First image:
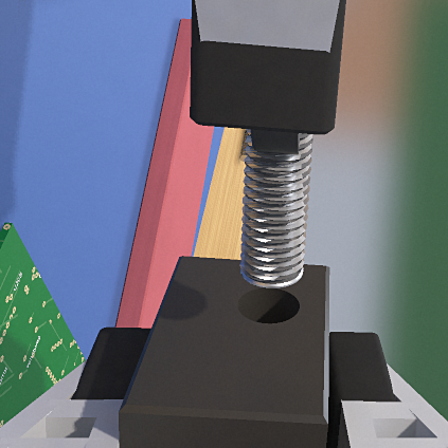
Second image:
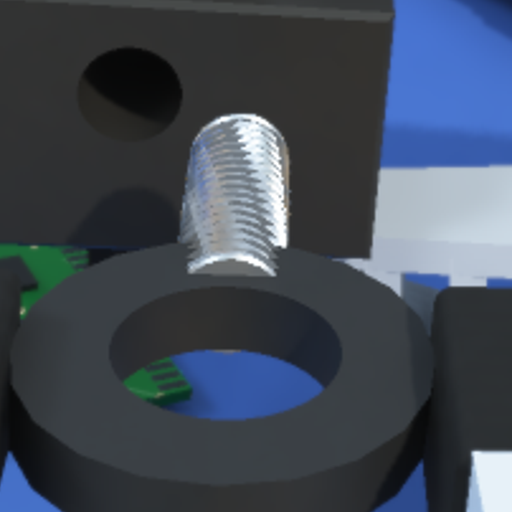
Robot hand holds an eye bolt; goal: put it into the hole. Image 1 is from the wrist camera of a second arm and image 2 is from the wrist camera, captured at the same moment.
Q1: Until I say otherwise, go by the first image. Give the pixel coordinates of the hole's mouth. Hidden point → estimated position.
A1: (268, 305)
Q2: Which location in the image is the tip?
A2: (271, 272)
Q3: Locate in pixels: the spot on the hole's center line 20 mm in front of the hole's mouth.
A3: (276, 177)
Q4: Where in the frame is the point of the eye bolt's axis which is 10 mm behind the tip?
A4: (275, 200)
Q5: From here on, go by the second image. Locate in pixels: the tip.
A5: (239, 156)
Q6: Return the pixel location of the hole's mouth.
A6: (129, 95)
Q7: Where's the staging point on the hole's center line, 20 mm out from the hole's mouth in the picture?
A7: (103, 210)
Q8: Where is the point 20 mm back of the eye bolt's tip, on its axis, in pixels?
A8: (230, 292)
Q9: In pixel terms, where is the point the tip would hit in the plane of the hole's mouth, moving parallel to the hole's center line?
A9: (244, 94)
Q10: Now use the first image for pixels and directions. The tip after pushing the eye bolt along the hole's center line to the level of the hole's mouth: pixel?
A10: (267, 348)
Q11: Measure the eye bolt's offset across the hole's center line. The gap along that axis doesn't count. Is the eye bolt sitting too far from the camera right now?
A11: No
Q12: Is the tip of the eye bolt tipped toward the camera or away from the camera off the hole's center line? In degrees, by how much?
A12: 0°
